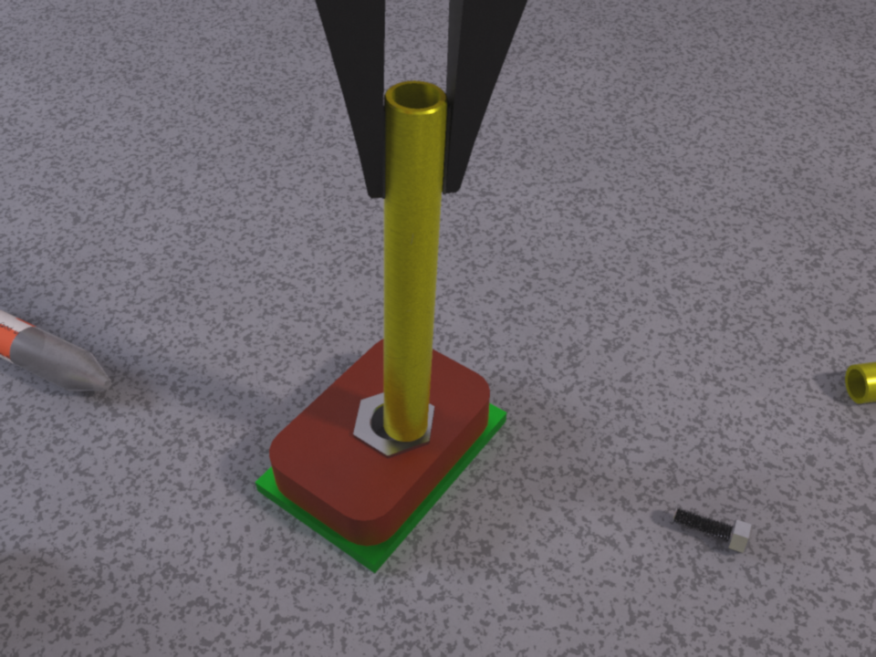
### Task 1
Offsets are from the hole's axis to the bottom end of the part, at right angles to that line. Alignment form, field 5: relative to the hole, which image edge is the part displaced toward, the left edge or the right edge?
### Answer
Right edge
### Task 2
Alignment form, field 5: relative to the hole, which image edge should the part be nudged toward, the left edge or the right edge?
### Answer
Left edge
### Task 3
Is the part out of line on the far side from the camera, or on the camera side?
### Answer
On the camera side, 3.7 mm.
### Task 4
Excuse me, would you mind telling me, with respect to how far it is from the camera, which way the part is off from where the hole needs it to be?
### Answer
Too near the camera
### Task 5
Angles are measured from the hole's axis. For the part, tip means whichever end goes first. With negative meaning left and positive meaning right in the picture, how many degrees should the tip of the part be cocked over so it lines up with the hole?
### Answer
3.1°
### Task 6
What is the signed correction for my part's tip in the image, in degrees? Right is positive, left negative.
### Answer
3.1°
